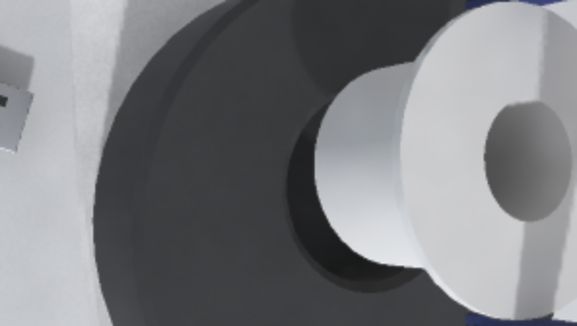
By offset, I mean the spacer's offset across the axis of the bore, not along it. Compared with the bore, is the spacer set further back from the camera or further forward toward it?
Further forward
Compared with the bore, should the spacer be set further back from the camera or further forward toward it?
Further back
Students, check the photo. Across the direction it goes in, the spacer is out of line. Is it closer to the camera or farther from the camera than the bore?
Closer
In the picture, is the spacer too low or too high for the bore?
It's too high in the picture.
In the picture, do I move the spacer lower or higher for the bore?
Move it lower in the picture.
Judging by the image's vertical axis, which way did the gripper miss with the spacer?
Up
